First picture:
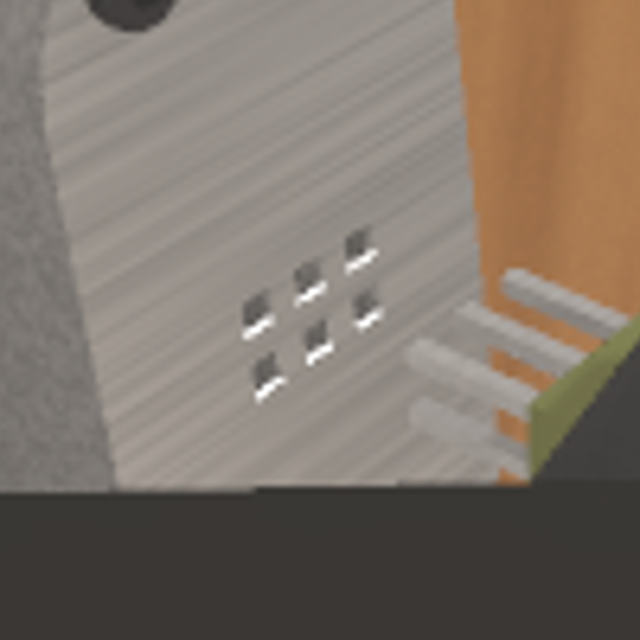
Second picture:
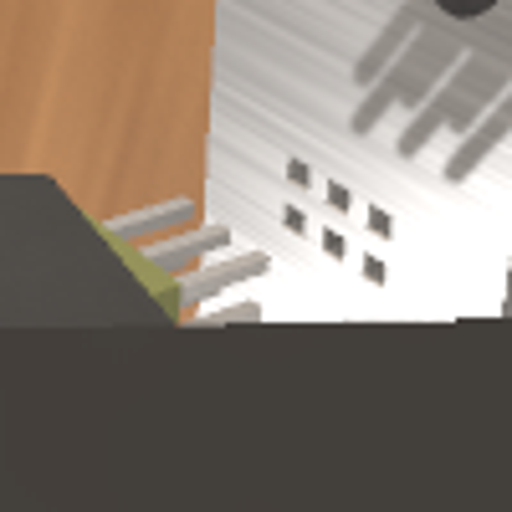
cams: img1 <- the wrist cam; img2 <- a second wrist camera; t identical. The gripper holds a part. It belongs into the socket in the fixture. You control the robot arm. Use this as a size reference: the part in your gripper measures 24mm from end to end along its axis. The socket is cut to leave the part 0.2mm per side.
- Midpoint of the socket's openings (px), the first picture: [315, 308]
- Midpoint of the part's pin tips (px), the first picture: [463, 344]
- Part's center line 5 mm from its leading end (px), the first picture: [547, 383]
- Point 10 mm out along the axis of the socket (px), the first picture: [471, 374]
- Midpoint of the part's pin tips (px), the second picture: [221, 258]
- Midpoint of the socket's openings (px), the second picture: [335, 222]
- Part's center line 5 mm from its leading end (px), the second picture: [157, 280]
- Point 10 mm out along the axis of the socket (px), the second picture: [215, 279]
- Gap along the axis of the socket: 8.1 mm
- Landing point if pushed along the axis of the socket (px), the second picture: [318, 212]
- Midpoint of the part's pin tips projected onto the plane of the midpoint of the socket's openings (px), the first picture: [336, 293]
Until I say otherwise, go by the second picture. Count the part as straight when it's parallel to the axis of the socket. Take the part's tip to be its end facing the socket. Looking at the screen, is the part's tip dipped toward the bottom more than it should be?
Yes
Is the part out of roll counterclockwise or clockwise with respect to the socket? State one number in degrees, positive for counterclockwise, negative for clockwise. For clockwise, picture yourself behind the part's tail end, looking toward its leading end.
0.0
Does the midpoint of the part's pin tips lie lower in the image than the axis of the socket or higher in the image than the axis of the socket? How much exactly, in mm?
1.0 mm higher
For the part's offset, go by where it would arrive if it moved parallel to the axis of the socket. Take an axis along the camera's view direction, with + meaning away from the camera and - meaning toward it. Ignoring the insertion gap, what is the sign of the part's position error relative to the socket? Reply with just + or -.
+
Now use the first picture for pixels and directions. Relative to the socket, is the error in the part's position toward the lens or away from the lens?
Away from the lens
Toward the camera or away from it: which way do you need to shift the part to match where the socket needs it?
Toward
